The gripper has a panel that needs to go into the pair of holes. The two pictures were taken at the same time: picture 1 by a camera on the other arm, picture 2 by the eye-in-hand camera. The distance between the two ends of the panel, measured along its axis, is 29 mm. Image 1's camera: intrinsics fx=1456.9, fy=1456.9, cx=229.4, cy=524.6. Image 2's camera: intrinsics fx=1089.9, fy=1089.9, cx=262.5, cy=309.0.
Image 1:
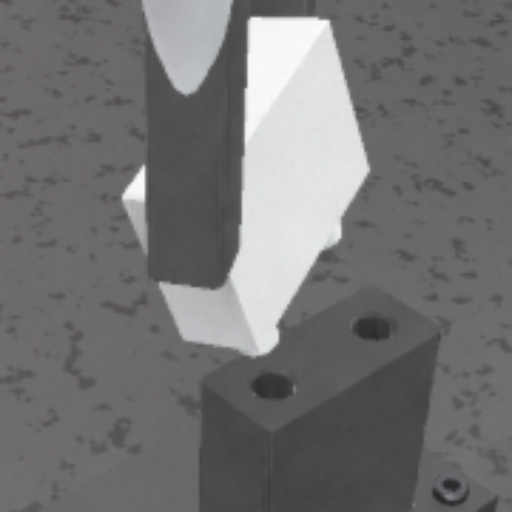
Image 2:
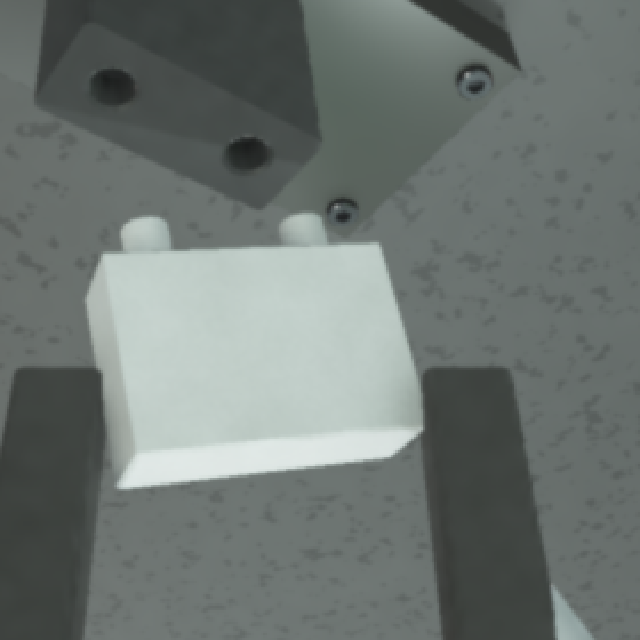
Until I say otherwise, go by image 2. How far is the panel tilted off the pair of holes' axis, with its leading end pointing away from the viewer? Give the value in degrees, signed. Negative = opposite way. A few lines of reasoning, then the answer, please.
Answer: If it were straight, the panel would be seen about 45° from end-on
It's seen about 62° from end-on
Its back end leans 62 - 45 = 17° away from the viewer, so its leading end points toward the viewer
Final answer: -17
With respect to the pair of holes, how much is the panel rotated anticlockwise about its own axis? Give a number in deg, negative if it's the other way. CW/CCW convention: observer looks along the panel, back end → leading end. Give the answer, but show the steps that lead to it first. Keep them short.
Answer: Across its leading end, its midline runs from (121, 225) to (318, 220)
Matched to the pair of holes, that would run from (134, 206) to (301, 236)
So it's rolled about 19° anticlockwise
Final answer: 19
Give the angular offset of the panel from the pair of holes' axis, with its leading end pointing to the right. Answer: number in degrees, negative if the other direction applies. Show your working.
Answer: Leading end at (223, 222)
20 mm back along its center line: (257, 378)
If it were straight, that would be at (230, 354)
The difference has a component of 28.4 px to the right
At about 9.16 px/mm, that's 28.4 / 9.16 = 3.1 mm
Its back end leans asin(3.1 / 20) = 9° that way, so its leading end points to the left
Final answer: -9
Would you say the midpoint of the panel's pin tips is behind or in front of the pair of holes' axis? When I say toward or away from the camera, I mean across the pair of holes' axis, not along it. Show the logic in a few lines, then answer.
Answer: Image 2: leading end at (223, 222), pair of holes at (182, 124)
Image 1: leading end at (292, 290), pair of holes at (324, 354)
Let g be the gap along the axis, d the offset away from image 2's camera, and s the offset to the right in image 2
s ≈ 4.5 mm
In image 2 it looks 11.5 mm out along the axis: 0.64 g + 0.77 d - 0.02 s = 11.5
In image 1 it looks -4.9 mm across the axis (right is positive): -0.99 d - 0.13 s = -4.9
Solving: g = 12.9 mm, d = 4.4 mm
Final answer: behind
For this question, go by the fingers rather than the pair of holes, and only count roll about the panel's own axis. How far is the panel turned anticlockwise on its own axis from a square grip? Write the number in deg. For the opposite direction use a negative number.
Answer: -18
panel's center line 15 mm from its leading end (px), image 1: (260, 200)
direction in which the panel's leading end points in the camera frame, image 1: [0.29, 0.61, 0.74]
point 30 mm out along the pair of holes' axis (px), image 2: (185, 308)
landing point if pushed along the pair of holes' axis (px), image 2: (219, 150)
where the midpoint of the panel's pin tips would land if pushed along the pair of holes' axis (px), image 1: (286, 368)
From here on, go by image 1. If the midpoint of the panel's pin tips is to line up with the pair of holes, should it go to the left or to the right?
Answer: right
